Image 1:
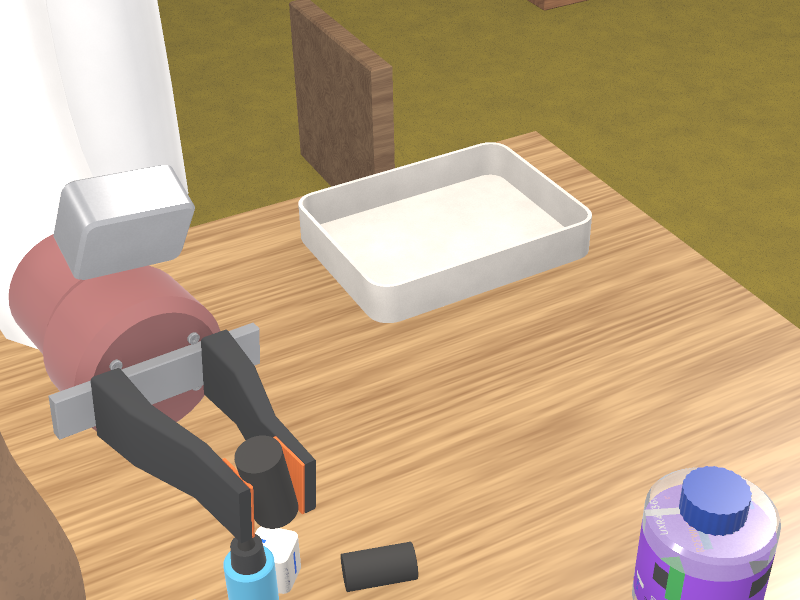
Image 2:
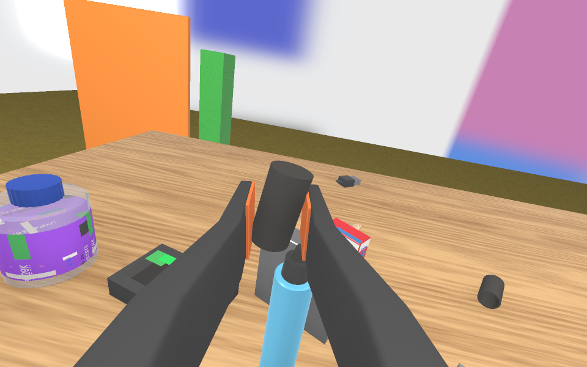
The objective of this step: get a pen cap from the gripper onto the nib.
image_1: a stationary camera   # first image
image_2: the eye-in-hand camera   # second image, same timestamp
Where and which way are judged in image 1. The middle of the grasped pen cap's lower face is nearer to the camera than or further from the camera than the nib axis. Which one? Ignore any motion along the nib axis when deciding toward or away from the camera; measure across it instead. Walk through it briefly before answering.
Image 1: lower end at x=276, y=510, nib at x=244, y=533
Image 2: lower end at x=269, y=239, nib at x=301, y=246
Let g be the gap along the axis, d the offset away from image 1's camera, and s the offset to the right in image 1
s ≈ 12.1 mm
In image 1 it looks 6.1 mm out along the axis: 0.69 g + 0.73 d - 0.01 s = 6.1
In image 2 it looks 0.1 mm out along the axis: 0.81 g - 0.56 d + 0.17 s = 0.1
Solving: g = 2.1 mm, d = 6.5 mm
So: Further
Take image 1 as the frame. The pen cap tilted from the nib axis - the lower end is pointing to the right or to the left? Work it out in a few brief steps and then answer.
Lower end at x=276, y=510
30 mm back along its center line: x=259, y=457
If it were straight, that would be at x=269, y=449
The difference has a component of 10.8 px to the left
At about 2.92 px/mm, that's 10.8 / 2.92 = 3.7 mm
Its top leans asin(3.7 / 30) = 7° that way, so its lower end points to the right
So: Right
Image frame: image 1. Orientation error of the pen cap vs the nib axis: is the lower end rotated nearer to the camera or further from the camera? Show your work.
If it were straight, the pen cap would be seen about 44° from end-on
It's seen about 39° from end-on
Its top leans 44 - 39 = 5° nearer to the camera, so its lower end points further from the camera
So: Further
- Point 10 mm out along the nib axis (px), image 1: x=241, y=513
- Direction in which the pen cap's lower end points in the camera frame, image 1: [0.12, 0.73, 0.67]
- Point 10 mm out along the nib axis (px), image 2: x=305, y=226
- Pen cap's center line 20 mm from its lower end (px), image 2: x=283, y=197
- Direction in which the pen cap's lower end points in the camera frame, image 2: [-0.30, 0.89, 0.35]
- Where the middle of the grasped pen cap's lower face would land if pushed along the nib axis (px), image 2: x=268, y=243
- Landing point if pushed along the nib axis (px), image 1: x=276, y=514
